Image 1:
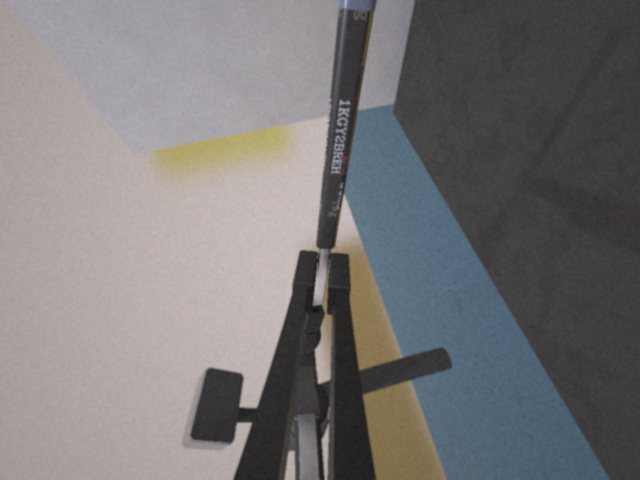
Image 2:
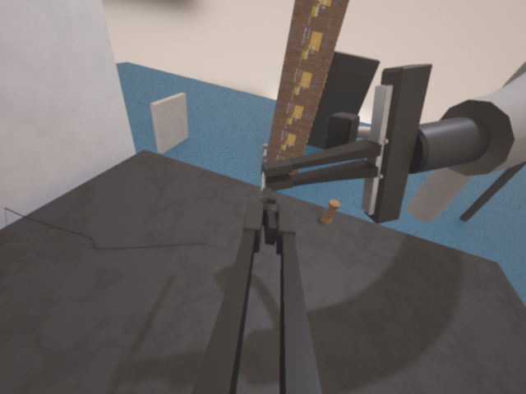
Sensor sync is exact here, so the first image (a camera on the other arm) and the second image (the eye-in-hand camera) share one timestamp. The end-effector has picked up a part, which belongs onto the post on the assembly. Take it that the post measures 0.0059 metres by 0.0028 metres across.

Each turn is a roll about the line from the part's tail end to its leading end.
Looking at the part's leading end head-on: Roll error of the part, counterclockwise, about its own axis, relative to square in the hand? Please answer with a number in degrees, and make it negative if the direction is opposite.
8.9
